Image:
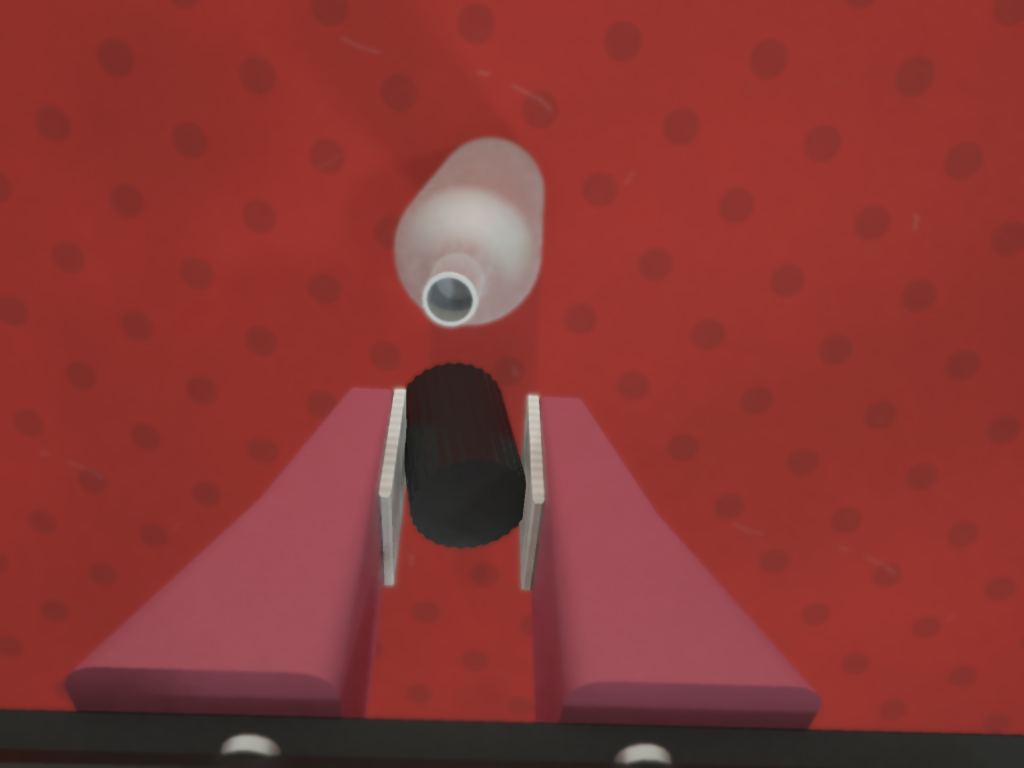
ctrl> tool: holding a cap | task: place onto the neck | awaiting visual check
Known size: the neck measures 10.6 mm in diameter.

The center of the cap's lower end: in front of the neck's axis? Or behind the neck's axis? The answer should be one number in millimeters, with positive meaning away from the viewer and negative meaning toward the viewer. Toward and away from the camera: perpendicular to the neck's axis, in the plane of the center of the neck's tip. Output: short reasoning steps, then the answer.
Leading end at (451, 405), neck at (449, 300)
Gap along the axis ≈ 28.5 mm
Pushed straight on, it lands at (468, 342)
Its miss has a component of 34.9 px away from the viewer
Scale that way ≈ 4.99 px/mm
Offset = 34.9 / 4.99 = 7.0 mm
=> 7.0

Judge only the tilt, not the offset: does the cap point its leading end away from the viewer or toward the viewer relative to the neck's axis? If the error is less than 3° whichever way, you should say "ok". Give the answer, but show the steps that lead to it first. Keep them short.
Leading end at (451, 405)
20 mm back along its center line: (467, 491)
If it were straight, that would be at (434, 467)
The difference has a component of 16.8 px away from the viewer
At about 6.34 px/mm, that's 16.8 / 6.34 = 2.6 mm
Its back end leans asin(2.6 / 20) = 7° that way, so its leading end points toward the viewer
=> toward

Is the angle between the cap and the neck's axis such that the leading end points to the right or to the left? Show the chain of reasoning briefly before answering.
Leading end at (451, 405)
20 mm back along its center line: (467, 491)
If it were straight, that would be at (434, 467)
The difference has a component of 39.6 px to the right
At about 7.29 px/mm, that's 39.6 / 7.29 = 5.4 mm
Its back end leans asin(5.4 / 20) = 16° that way, so its leading end points to the left
=> left

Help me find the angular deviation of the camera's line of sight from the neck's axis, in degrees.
19

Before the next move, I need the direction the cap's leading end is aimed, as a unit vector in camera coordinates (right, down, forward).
[-0.17, -0.57, 0.80]
